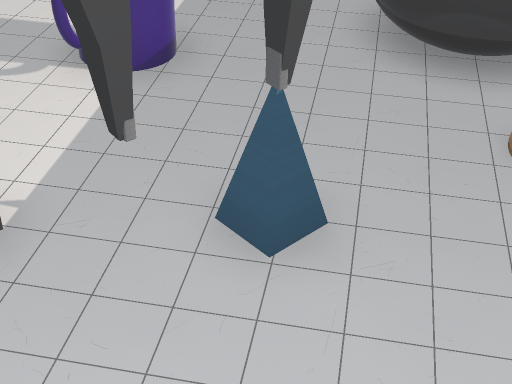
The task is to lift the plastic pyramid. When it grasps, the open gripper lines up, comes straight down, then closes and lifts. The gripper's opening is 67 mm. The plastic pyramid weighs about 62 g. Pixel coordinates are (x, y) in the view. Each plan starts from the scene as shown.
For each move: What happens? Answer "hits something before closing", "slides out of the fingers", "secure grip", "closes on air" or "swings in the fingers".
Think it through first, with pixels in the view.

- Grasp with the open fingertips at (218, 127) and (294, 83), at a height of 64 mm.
Way in: clear.
Between the pads: nothing. They close 9 mm to the side of it.
Answer: closes on air

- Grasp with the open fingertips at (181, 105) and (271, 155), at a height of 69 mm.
Way in: clear.
Between the pads: nothing. They close 19 mm to the side of it.
Answer: closes on air
